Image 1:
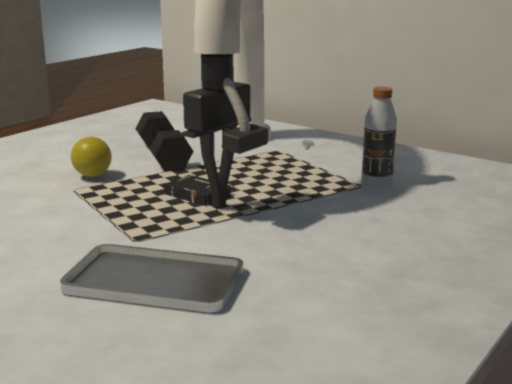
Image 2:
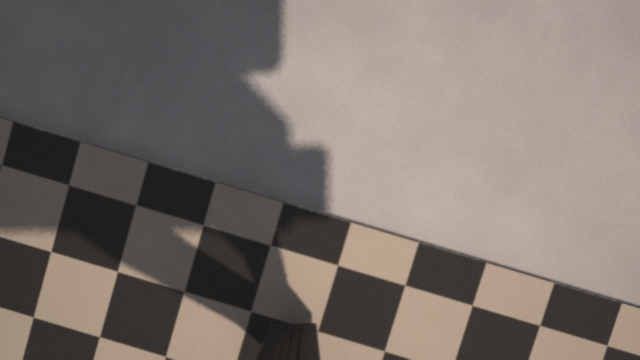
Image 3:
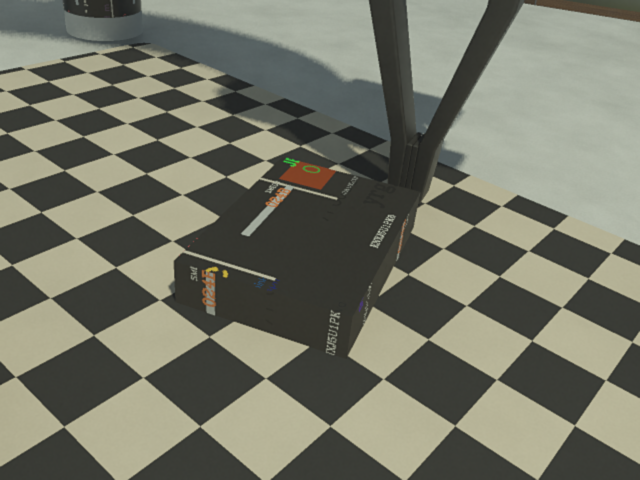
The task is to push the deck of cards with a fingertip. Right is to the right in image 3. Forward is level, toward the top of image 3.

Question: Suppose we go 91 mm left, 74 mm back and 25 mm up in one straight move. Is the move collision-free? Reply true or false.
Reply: false
